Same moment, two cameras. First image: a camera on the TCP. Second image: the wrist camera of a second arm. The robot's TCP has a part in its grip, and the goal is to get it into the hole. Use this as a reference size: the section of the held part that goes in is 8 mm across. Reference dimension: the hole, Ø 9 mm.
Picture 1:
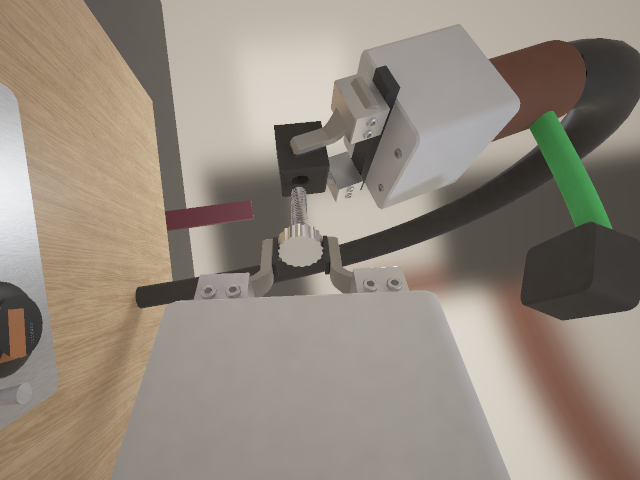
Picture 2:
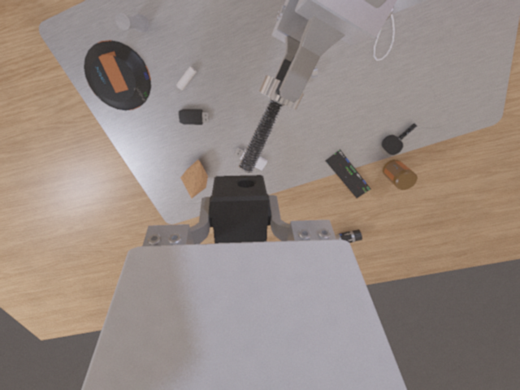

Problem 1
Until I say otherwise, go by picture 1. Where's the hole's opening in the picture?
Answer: [300, 181]

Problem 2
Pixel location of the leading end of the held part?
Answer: [298, 192]

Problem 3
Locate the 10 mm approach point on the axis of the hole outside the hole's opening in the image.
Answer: [303, 198]

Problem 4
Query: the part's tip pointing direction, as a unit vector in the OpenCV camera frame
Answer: [-0.05, -0.70, 0.71]

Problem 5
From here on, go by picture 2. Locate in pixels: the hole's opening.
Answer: [246, 182]

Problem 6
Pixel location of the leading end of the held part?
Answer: [245, 169]

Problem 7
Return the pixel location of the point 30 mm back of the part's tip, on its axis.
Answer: [272, 111]

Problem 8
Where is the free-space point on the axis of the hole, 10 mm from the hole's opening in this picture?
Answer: [245, 164]

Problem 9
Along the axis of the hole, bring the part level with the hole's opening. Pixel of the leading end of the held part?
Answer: [245, 180]

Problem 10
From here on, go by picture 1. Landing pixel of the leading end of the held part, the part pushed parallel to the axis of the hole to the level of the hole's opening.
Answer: [296, 181]

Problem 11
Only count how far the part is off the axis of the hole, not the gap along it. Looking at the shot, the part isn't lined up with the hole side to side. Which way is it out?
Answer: Left

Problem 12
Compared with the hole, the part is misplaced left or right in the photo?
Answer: Left

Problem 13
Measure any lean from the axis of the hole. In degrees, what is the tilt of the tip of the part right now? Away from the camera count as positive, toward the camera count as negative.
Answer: +26°

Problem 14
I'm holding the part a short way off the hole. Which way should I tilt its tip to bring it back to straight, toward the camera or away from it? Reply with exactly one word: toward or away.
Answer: toward

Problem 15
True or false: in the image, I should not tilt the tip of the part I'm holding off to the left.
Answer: False

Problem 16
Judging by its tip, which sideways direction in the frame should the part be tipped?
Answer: Left
